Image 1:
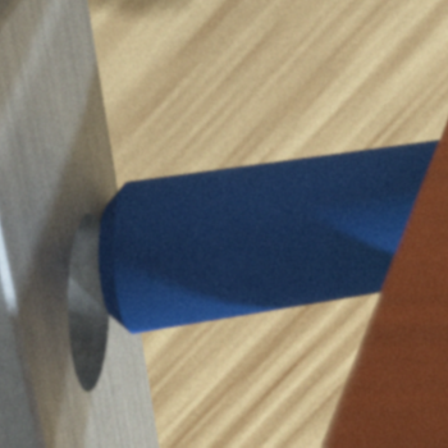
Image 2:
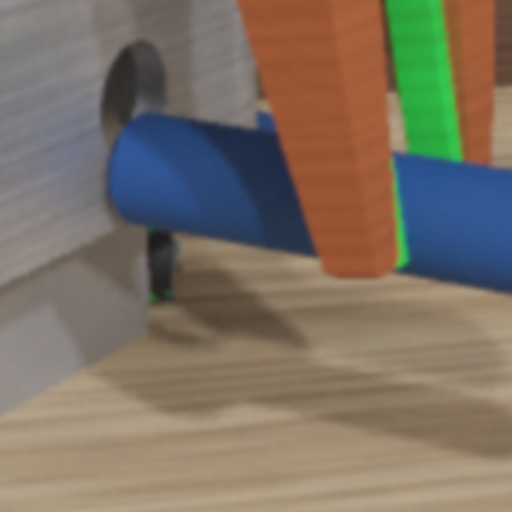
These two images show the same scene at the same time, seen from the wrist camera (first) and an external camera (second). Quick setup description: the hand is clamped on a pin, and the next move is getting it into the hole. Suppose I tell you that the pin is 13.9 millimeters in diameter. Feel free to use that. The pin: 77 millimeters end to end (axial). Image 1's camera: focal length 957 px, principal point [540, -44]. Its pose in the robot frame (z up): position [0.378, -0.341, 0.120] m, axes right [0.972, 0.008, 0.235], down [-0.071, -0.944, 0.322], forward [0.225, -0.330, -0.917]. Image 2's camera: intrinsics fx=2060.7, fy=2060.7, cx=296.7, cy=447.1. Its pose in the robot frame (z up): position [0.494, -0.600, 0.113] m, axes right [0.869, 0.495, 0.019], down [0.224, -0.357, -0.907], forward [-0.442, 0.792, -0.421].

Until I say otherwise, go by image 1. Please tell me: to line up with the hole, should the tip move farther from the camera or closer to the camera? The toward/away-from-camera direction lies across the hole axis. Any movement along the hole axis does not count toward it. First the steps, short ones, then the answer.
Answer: Image 1: tip at [112, 258], hole at [90, 299]
Image 2: tip at [130, 166], hole at [134, 100]
Let g be the gap along the axis, d the offset away from image 1's camera, and s the offset downward in image 1
s ≈ -3.3 mm
In image 1 it looks 1.9 mm out along the axis: 0.98 g + 0.22 d = 1.9
In image 2 it looks 7.9 mm across the axis (down is positive): 0.96 d - 0.29 s = 7.9
Solving: g = 0.3 mm, d = 7.2 mm
Final answer: Closer
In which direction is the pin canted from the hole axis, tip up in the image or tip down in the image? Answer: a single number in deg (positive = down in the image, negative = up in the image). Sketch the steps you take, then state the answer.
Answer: Tip at [112, 258]
20 mm back along its center line: [329, 226]
If it were straight, that would be at [330, 230]
The difference has a component of 3.7 px up in the image
At about 10.49 px/mm, that's 3.7 / 10.49 = 0.4 mm
Its tail end leans asin(0.4 / 20) = 1° that way, so its tip points down in the image
Final answer: +1
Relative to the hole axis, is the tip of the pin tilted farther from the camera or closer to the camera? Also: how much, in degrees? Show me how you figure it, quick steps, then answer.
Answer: If it were straight, the pin would be seen about 78° from end-on
It's seen about 77° from end-on
Its tail end leans 78 - 77 = 1° closer to the camera, so its tip points farther from the camera
Final answer: Farther, 1°
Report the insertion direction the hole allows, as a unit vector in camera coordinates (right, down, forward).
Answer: [-0.97, 0.07, -0.22]
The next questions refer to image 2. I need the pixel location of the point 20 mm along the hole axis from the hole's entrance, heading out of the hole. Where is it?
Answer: [276, 126]
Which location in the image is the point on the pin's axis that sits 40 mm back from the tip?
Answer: [427, 218]
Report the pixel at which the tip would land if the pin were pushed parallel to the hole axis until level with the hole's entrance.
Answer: [128, 166]
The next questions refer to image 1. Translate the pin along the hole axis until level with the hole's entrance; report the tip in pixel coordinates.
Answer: [109, 259]
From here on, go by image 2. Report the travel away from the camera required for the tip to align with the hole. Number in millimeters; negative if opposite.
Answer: -1.1
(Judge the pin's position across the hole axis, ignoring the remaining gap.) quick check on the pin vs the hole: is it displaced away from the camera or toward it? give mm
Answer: away from the camera, 1.1 mm
